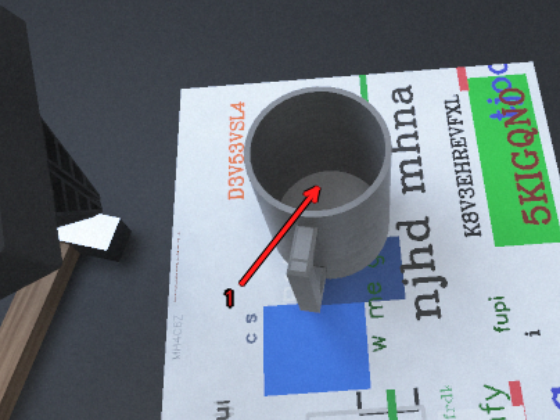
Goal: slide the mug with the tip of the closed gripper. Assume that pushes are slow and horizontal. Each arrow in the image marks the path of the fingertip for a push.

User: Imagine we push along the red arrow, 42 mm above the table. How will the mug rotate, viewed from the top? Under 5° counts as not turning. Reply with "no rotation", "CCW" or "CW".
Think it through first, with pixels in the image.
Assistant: The push goes from (241, 283) to (317, 188).
In the image, it goes mostly up.
The center of mass is at (323, 203).
The push's line passes left of the center of mass.
Pushing up, left of the center of mass, turns it clockwise.
Answer: CW
